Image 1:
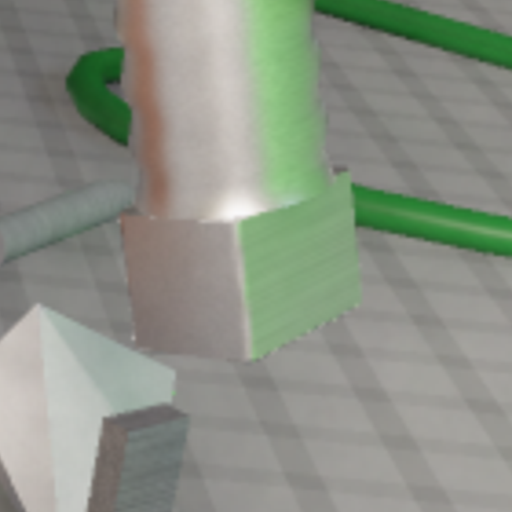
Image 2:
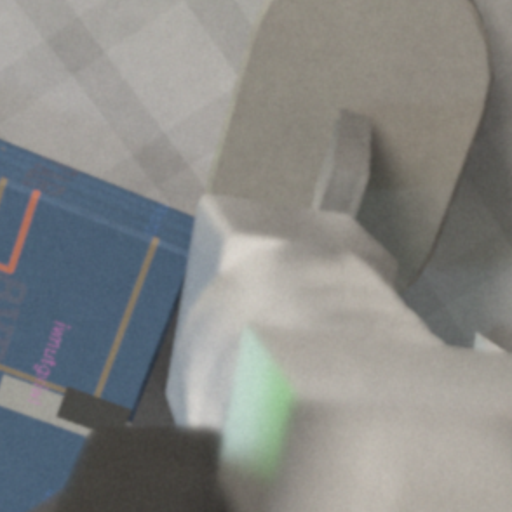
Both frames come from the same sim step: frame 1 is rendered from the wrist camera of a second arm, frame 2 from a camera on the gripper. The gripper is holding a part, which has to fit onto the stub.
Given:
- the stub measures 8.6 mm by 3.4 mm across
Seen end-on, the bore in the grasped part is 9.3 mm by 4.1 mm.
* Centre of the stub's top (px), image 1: (147, 416)
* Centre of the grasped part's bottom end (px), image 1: (250, 327)
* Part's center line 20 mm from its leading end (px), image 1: (226, 121)
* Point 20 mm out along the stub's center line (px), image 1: (184, 219)
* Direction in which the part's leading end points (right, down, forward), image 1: [0.15, 0.95, 0.27]
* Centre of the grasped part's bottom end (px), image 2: (259, 308)
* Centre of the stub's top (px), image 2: (336, 214)
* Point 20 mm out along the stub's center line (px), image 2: (327, 295)
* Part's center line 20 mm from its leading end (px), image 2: (312, 392)
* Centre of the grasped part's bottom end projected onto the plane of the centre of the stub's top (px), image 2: (268, 268)
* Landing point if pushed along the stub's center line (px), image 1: (231, 421)
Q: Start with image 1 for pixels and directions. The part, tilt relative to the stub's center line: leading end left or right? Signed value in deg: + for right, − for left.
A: 17
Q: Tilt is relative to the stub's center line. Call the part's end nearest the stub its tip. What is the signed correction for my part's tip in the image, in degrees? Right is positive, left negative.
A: -17°
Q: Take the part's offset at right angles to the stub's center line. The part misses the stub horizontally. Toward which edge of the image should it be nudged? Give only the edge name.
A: left
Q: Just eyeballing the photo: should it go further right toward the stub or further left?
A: It should go further left.
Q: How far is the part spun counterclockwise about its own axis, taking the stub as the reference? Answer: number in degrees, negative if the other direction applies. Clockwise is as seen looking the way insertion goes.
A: 6
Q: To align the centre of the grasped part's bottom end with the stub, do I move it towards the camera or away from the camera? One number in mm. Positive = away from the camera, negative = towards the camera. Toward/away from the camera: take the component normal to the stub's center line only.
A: -2.9
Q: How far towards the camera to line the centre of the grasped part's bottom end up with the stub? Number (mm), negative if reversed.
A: 2.9
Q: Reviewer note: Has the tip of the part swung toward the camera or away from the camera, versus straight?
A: The tip has swung 2° toward the camera.
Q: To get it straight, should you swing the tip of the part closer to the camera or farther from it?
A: farther
